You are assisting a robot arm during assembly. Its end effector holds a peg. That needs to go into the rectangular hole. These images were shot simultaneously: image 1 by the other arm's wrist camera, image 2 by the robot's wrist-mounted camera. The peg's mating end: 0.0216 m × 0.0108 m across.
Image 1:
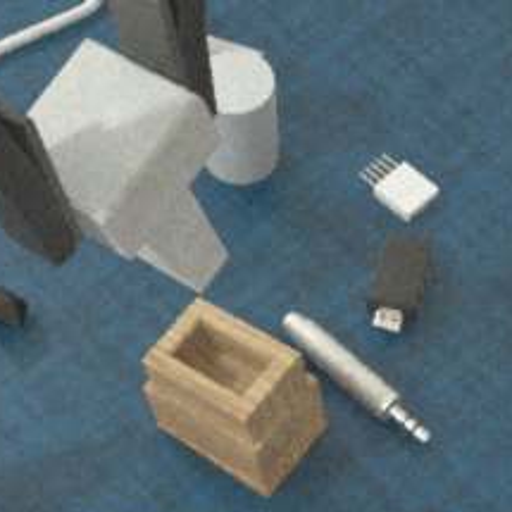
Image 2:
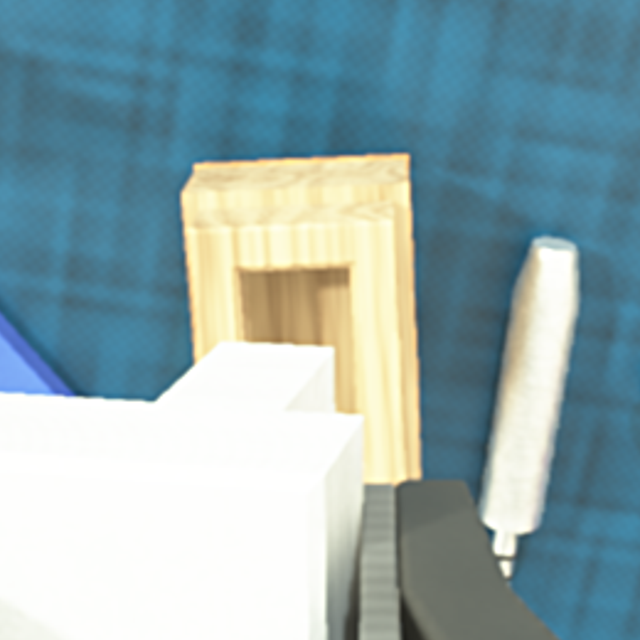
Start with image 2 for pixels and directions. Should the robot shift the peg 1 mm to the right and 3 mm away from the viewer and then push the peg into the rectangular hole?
No. Swing the peg's rear end 11.6° to the right, pivoting on its tip. Turn it 2.5° anticlockwise, as seen from its rear end. Then make that move, and slide it straight in.
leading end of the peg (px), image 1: [179, 253]
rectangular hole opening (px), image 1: [220, 356]
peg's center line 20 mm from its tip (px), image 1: [145, 203]
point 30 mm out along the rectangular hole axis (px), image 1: [197, 280]
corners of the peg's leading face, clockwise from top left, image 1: [159, 215], [229, 255], [200, 293], [131, 251]
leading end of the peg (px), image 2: [279, 453]
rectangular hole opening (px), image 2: [300, 368]
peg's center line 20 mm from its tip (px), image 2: [218, 531]
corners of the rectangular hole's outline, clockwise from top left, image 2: [238, 273], [349, 268], [360, 460], [252, 465]
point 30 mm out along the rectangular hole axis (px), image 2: [287, 455]
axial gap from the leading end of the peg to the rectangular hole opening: 38 mm
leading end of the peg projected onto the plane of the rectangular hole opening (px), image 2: [297, 344]
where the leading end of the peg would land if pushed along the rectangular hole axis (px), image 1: [211, 351]
